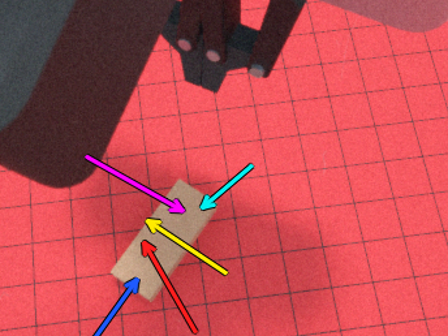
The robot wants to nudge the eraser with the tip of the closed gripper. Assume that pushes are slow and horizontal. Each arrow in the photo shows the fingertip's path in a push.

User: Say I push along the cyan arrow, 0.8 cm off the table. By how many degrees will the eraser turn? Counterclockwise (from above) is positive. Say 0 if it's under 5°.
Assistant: 0
